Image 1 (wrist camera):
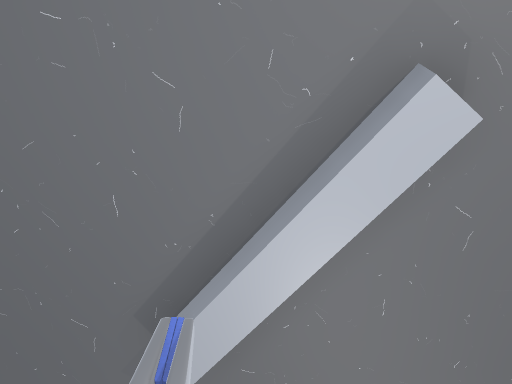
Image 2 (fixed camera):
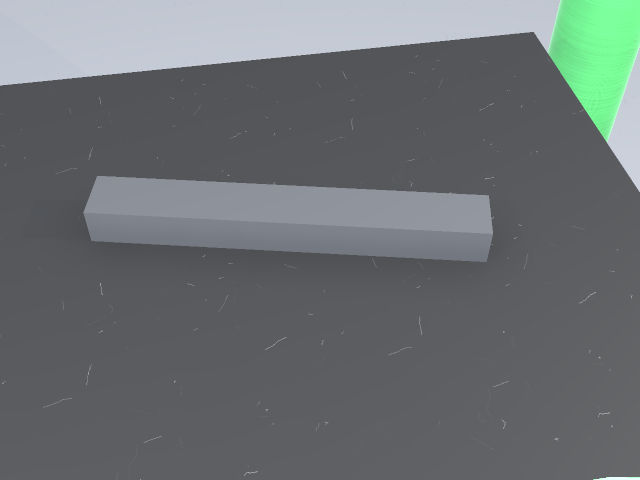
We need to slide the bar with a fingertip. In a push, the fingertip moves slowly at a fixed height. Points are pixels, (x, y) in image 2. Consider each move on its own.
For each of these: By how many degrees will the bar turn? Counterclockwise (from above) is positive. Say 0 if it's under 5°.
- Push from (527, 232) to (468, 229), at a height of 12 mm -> 0
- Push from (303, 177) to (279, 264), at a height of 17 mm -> -25
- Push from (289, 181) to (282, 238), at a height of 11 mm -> 16
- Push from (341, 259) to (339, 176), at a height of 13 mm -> 28
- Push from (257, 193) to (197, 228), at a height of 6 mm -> 12
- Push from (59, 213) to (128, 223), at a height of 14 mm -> 0
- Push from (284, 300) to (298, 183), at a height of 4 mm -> 26
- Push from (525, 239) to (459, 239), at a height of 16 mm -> 0
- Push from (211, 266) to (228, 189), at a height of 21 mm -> -17
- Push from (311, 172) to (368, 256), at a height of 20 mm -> -23
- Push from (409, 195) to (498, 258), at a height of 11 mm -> -14
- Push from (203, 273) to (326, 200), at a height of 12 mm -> 0
